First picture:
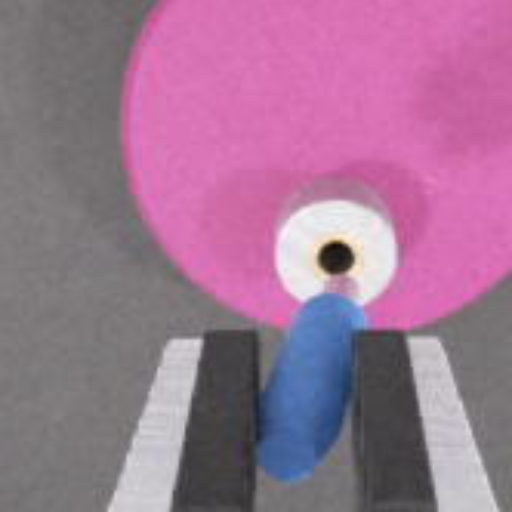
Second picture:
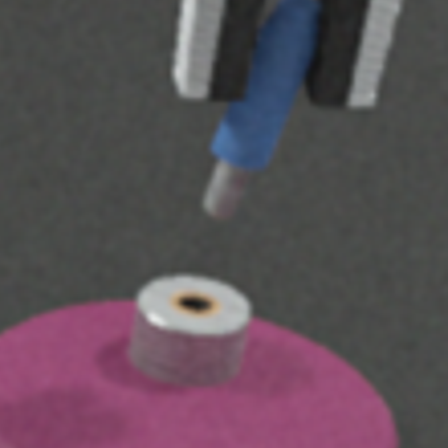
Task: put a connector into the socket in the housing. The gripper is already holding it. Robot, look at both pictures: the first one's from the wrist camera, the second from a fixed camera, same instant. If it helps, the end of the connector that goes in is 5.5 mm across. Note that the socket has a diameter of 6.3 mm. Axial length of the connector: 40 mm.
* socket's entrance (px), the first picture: (336, 258)
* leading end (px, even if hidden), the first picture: (342, 289)
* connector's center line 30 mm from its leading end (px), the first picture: (303, 406)
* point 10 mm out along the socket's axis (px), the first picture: (337, 286)
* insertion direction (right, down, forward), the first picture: [-0.10, -0.41, 0.90]
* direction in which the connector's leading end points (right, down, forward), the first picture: [0.08, -0.41, 0.91]
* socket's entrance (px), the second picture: (195, 303)
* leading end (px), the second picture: (216, 211)
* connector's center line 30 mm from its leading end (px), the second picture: (280, 54)
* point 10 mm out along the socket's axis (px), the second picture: (204, 253)
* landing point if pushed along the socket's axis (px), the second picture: (196, 317)
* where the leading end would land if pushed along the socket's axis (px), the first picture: (338, 230)
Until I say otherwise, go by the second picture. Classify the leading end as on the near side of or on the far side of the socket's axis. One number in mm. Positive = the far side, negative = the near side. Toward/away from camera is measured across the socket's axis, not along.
-4.7
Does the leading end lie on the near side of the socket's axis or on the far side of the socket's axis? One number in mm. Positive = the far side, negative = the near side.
-4.7
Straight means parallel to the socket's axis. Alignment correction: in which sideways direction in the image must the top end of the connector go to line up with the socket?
Left
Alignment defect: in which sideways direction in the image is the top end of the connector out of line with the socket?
Right
